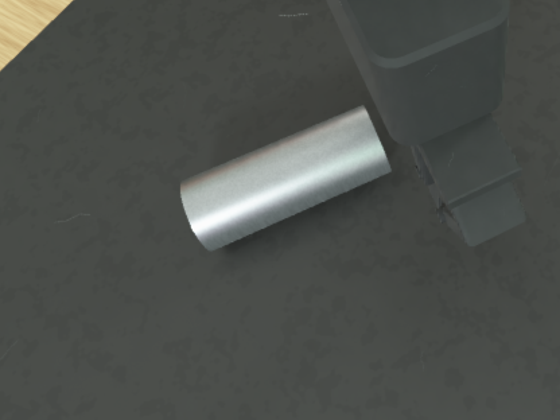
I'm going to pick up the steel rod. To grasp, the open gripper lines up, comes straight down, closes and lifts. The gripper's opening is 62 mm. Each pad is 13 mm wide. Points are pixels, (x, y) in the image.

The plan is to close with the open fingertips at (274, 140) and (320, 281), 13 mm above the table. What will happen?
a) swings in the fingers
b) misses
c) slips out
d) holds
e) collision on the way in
d
